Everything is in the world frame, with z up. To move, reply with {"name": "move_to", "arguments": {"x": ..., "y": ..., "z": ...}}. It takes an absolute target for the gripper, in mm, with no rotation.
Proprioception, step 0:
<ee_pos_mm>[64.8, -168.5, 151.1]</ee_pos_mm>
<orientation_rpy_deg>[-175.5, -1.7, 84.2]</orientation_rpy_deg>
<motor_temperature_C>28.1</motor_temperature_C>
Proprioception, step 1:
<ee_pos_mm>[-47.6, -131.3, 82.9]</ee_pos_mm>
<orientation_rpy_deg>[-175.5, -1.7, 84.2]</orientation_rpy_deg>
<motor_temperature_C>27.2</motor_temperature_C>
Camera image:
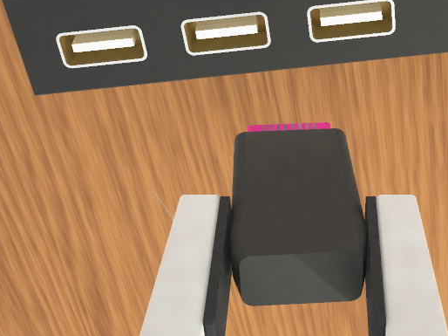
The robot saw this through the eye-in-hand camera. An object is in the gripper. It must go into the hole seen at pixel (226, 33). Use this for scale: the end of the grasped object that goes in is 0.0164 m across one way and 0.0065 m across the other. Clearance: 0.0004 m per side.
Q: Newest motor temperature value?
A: 27.2 C

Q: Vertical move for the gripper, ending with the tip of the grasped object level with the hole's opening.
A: {"name": "move_to", "arguments": {"x": -47.6, "y": -131.3, "z": 60.3}}

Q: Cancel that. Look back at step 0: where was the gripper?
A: [64.8, -168.5, 151.1]
